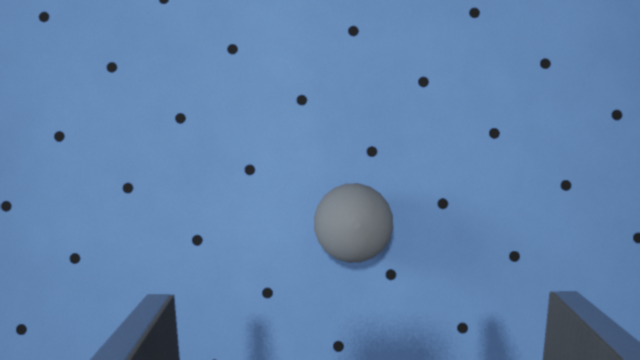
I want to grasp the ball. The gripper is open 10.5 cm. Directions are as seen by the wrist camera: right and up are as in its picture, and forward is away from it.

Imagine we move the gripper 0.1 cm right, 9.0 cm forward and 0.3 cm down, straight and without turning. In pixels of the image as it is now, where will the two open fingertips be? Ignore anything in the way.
(235, 279) and (457, 278)

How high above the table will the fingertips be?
2.4 cm

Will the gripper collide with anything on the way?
No.
